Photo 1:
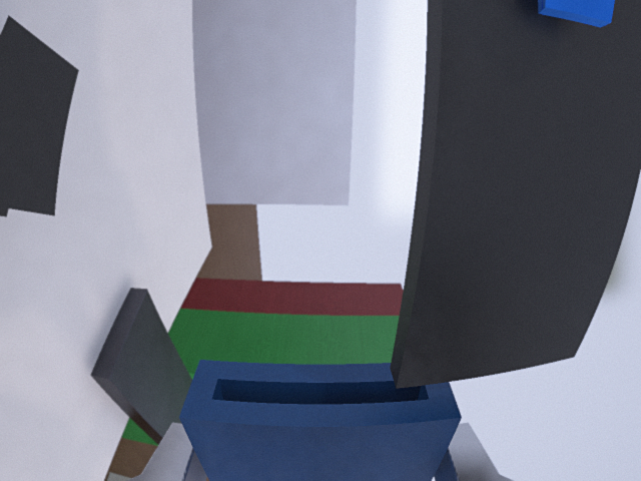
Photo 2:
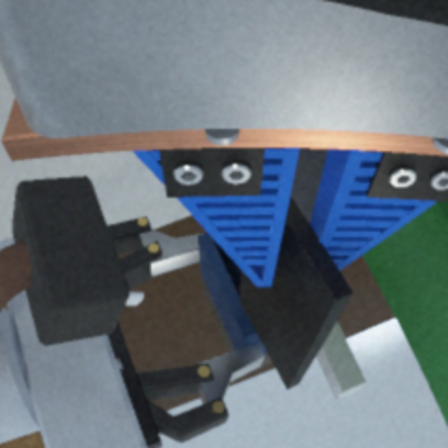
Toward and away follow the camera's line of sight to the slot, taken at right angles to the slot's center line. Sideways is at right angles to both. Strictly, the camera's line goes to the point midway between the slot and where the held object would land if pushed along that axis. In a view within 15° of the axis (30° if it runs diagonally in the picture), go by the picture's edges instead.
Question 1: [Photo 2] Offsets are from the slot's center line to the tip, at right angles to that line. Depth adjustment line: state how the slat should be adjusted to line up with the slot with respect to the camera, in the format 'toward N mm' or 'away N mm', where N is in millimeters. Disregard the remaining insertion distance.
away 27.3 mm
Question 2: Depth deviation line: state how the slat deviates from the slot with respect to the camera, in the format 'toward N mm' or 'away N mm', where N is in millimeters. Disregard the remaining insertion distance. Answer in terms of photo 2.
toward 27.3 mm
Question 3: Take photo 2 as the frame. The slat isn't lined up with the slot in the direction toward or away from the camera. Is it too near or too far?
Too near
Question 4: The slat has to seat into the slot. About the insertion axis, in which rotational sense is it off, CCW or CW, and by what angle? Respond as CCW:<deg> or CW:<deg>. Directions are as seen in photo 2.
CCW:4
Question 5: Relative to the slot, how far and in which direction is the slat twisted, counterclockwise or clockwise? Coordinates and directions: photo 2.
It's twisted 4° counterclockwise.
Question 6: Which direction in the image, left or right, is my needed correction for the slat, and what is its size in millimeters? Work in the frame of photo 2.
Left, 15.0 mm
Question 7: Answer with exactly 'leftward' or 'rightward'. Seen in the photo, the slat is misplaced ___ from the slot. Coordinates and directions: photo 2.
rightward
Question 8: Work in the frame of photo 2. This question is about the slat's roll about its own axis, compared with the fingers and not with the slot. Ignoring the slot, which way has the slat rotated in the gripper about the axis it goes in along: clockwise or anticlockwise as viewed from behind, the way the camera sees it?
anticlockwise
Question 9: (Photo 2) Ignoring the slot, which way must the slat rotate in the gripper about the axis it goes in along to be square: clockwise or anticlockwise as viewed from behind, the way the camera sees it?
clockwise
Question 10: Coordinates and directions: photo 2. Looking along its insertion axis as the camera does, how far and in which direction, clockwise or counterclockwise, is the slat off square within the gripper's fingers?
It's 25° counterclockwise off square in the fingers.
